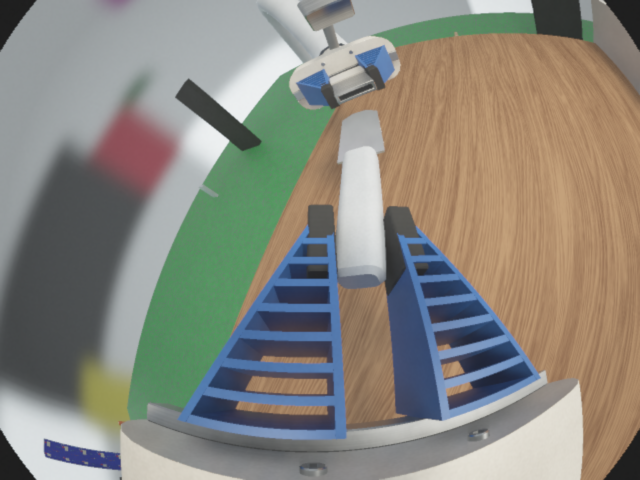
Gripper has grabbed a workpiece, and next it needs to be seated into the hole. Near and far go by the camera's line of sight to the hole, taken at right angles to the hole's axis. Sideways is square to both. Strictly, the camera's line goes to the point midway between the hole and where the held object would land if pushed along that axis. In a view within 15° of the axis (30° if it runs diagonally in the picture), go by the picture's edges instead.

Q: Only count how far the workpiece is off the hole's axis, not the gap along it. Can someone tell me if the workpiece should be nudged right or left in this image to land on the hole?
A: It should be nudged right.

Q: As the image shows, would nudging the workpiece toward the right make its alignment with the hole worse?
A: No

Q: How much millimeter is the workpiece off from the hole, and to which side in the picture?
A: 4.5 mm to the left

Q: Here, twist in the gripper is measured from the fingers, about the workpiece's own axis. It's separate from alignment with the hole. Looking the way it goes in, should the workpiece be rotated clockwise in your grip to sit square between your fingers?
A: Yes

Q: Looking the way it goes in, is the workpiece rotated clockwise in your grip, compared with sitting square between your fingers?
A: No

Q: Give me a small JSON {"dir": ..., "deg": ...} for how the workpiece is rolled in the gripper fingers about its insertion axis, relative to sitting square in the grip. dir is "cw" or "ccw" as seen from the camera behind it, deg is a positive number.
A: {"dir": "ccw", "deg": 26.9}

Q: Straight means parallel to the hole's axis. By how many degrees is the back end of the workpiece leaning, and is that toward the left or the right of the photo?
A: 7.9°, toward the left.

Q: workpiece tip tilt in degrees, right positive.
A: 7.9

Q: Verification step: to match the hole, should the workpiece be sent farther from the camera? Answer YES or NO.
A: NO

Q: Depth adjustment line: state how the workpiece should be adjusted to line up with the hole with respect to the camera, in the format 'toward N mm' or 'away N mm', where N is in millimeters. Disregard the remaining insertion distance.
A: toward 8.2 mm

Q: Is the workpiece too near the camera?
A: No
